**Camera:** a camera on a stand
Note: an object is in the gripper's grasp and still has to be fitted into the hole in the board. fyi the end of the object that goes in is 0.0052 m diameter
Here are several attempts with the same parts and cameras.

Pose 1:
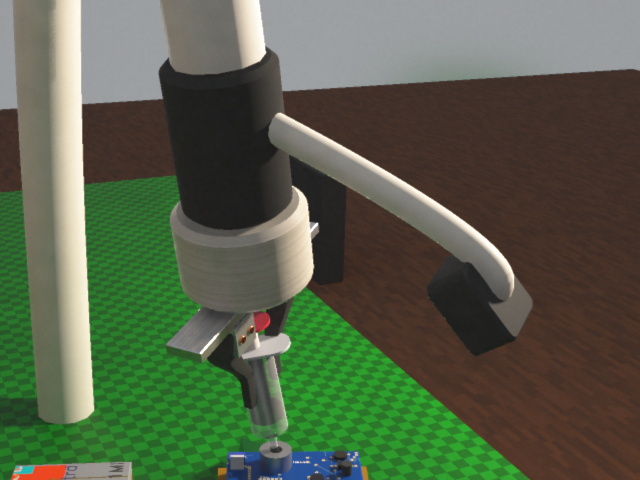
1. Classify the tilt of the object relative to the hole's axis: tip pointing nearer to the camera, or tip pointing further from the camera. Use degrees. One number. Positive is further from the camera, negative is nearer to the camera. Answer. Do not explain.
4
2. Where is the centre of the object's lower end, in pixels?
[274, 446]

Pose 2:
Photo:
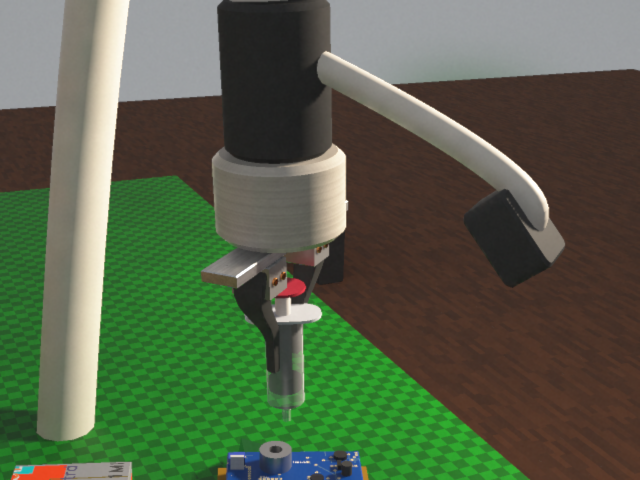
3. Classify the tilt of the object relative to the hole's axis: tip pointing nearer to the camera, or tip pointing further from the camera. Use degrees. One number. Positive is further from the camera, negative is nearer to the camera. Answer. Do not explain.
1
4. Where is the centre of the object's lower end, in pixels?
[286, 419]

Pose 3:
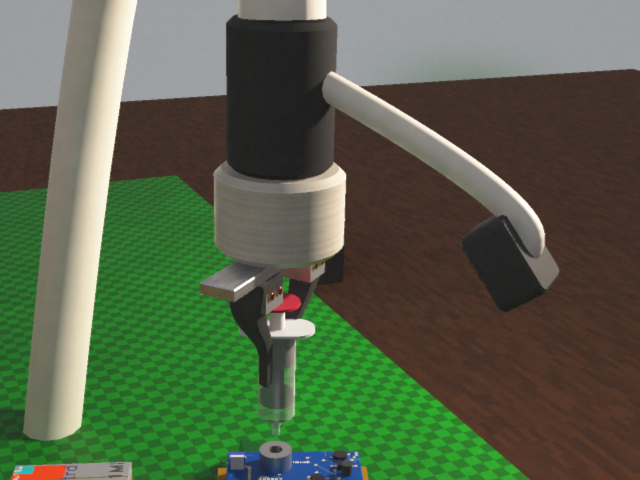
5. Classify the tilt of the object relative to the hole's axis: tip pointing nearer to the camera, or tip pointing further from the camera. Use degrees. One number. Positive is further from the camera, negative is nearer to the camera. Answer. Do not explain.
0
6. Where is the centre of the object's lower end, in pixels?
[275, 433]

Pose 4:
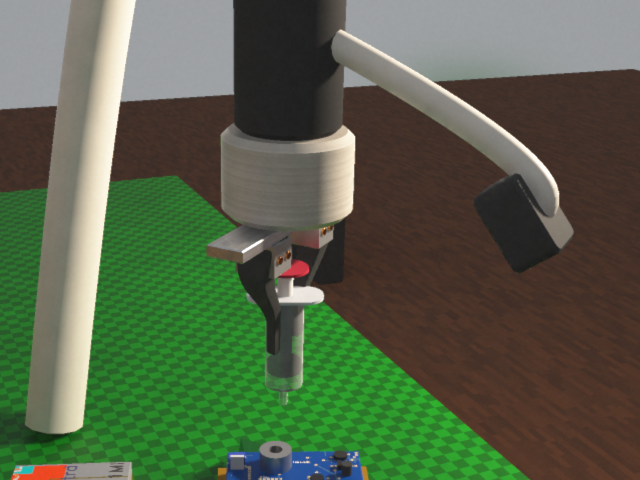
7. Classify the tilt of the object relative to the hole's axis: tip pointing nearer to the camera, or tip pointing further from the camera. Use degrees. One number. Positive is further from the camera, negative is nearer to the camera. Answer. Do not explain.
0
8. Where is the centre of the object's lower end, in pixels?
[283, 403]

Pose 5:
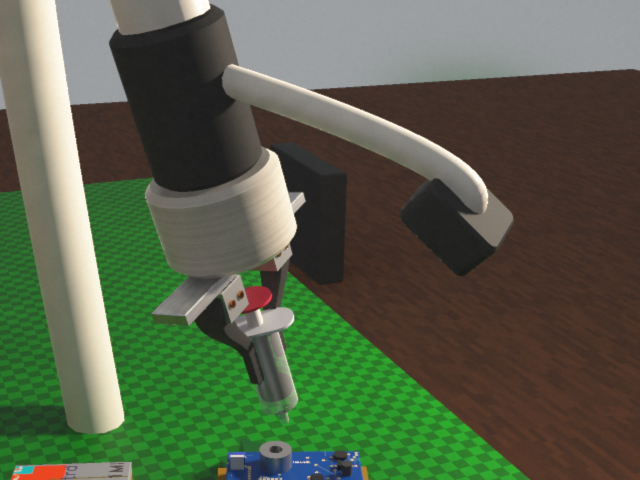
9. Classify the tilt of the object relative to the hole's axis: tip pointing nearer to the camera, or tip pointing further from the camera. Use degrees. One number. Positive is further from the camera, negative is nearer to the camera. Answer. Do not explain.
7
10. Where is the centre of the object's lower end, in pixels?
[285, 421]

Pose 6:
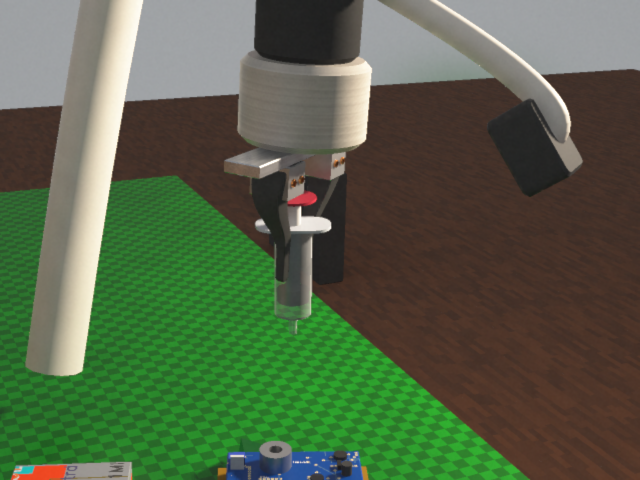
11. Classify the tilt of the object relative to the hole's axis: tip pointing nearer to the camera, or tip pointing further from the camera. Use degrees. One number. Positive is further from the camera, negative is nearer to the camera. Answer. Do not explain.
1
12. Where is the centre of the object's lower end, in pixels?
[292, 332]

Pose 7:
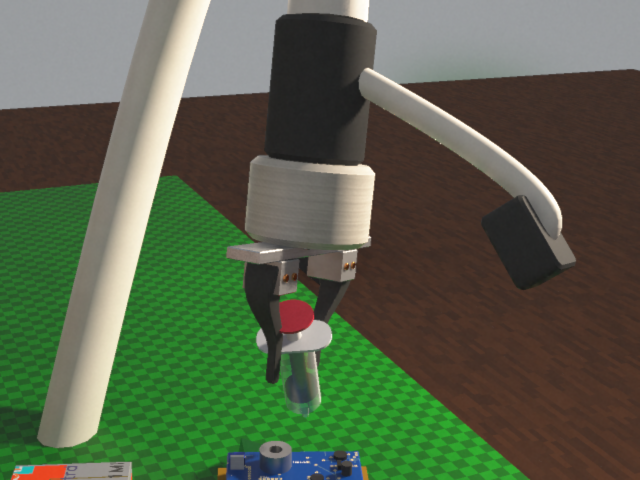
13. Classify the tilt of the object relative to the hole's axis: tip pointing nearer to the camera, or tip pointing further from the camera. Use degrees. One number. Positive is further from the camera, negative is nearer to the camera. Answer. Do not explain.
20
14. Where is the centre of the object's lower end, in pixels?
[305, 414]

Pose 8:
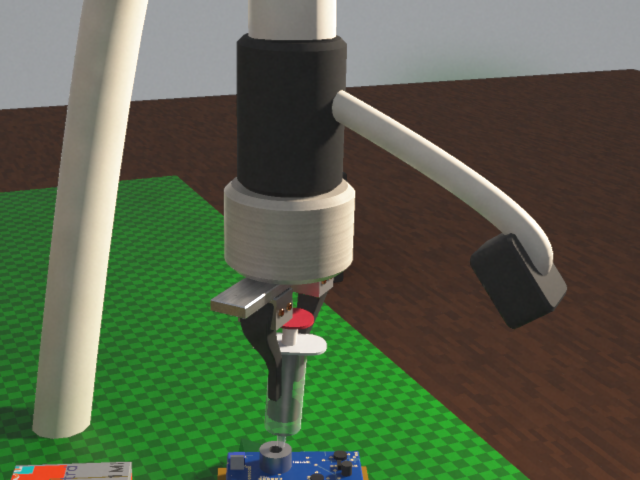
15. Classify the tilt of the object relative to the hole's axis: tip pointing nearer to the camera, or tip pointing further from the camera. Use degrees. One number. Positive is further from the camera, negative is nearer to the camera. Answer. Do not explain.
1
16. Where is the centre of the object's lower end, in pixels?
[280, 445]
